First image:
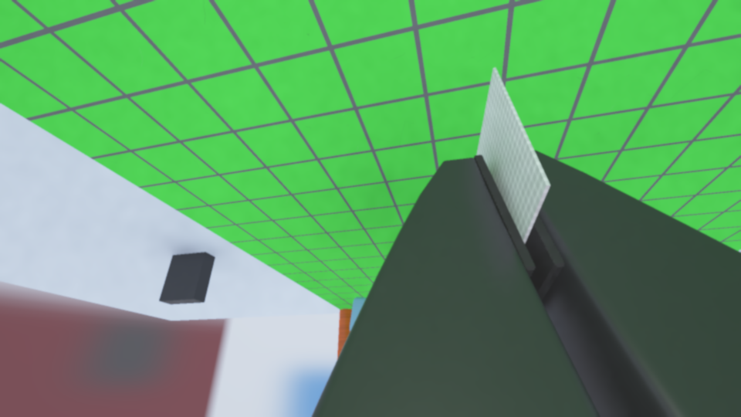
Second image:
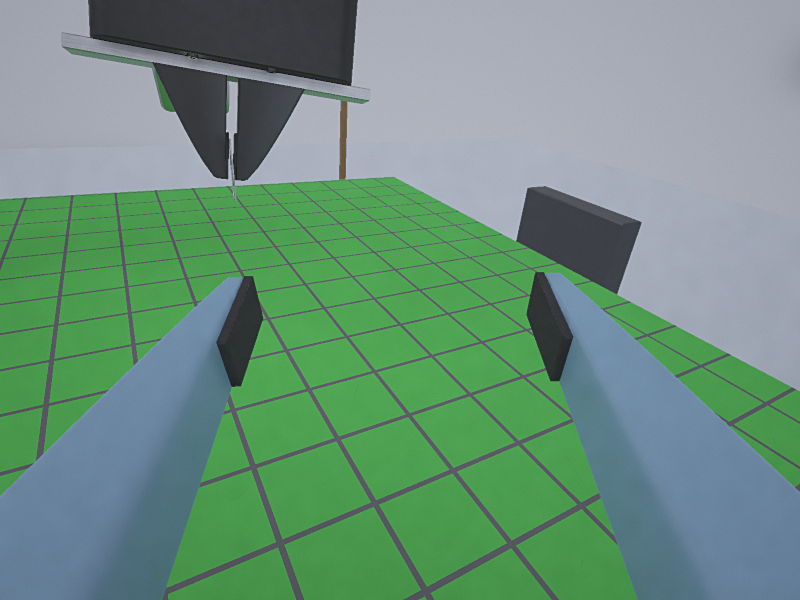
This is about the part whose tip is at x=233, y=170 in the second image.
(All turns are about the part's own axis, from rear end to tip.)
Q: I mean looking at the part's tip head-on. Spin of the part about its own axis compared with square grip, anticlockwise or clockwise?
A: Anticlockwise
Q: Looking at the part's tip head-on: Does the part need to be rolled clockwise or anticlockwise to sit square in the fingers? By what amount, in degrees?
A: 6.4 deg clockwise
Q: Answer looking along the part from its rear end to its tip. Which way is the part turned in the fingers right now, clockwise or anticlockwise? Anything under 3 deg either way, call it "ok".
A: Clockwise
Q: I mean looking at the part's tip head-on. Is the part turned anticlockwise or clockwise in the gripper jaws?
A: Anticlockwise
